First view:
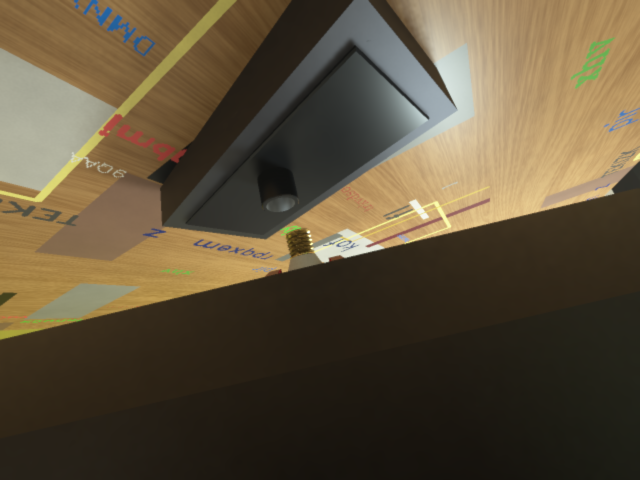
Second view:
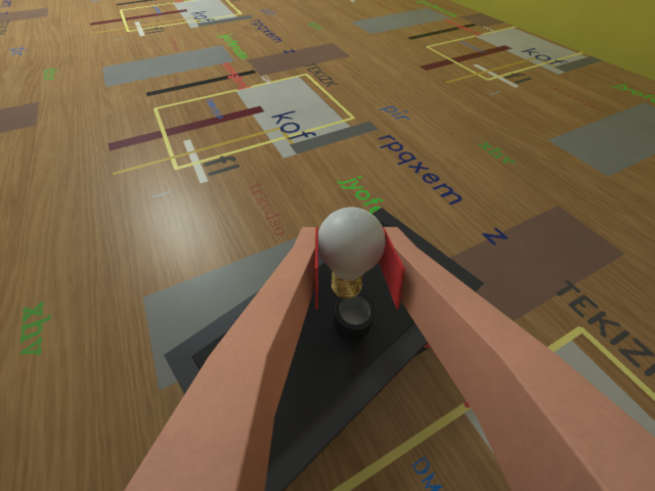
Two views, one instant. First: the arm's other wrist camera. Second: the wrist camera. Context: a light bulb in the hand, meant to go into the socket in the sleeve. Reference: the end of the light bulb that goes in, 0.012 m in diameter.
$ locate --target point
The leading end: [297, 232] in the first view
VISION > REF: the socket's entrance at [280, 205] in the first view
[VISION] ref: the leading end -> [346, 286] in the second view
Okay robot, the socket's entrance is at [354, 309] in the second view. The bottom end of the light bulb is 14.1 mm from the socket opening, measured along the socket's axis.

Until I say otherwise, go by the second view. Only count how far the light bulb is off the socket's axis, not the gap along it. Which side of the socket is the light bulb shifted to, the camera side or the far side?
The far side, 2 mm.

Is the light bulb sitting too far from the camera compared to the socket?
Yes

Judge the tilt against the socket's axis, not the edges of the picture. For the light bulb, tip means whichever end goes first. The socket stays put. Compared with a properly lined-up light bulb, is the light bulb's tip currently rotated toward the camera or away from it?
The tip is rotated 6° toward the camera.

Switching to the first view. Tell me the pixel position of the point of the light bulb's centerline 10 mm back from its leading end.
[302, 253]

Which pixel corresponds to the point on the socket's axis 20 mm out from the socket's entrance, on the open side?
[288, 244]

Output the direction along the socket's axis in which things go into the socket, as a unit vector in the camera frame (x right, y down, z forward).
[-0.21, -0.92, 0.33]

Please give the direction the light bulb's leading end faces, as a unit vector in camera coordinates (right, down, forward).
[-0.23, -0.95, 0.21]

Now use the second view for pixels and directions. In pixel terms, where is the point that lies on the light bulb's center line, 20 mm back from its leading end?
[349, 253]

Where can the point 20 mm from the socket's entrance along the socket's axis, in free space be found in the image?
[360, 286]

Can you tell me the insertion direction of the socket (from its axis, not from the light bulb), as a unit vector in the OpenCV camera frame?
[0.00, 0.59, 0.81]

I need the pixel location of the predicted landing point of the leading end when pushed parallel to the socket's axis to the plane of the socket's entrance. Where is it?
[343, 302]

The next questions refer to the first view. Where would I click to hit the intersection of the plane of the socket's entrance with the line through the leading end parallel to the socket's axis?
[291, 205]
